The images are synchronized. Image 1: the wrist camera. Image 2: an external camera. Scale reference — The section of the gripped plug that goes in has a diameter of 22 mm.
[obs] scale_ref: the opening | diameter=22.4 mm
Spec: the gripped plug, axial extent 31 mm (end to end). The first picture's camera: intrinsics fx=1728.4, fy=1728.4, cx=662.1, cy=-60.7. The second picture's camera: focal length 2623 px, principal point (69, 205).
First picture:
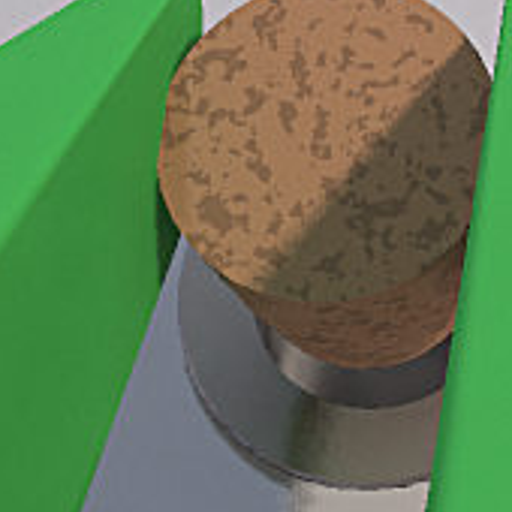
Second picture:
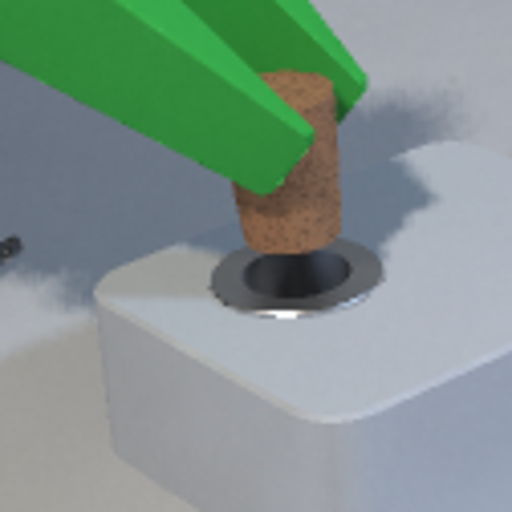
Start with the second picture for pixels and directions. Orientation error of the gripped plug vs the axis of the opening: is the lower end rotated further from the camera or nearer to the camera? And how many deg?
2° nearer
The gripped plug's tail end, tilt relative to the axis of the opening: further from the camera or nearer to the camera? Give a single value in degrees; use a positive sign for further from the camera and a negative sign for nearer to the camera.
+2
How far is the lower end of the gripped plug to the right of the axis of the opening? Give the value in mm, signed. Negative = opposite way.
0.0
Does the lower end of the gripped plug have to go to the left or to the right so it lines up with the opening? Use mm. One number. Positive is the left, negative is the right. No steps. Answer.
0.0
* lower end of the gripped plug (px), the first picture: (370, 251)
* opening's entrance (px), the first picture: (379, 283)
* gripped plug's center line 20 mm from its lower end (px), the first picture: (346, 180)
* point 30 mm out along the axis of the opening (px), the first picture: (348, 161)
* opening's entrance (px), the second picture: (296, 272)
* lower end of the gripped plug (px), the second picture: (293, 233)
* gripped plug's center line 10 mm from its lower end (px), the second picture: (287, 188)
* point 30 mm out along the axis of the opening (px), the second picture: (285, 139)
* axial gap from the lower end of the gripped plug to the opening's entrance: 9.0 mm
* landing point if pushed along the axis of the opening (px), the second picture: (296, 272)
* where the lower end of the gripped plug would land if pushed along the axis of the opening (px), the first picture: (378, 283)
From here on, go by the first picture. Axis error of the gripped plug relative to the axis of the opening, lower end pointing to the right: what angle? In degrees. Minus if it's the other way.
+1
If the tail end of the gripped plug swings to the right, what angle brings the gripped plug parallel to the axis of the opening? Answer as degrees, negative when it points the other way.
+1
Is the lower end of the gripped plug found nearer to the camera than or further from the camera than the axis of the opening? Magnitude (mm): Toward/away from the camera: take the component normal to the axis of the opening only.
0.0 mm
